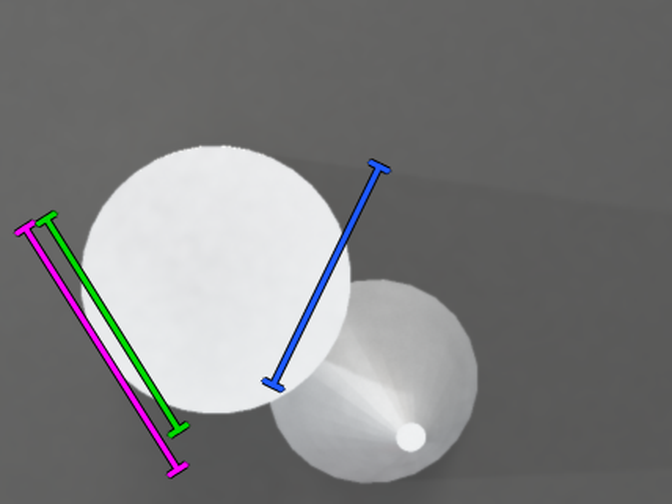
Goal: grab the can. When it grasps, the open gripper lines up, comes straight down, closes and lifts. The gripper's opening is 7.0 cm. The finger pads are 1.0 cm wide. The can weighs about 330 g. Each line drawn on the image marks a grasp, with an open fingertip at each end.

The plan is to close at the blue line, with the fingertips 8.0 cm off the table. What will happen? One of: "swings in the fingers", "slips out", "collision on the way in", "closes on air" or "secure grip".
collision on the way in
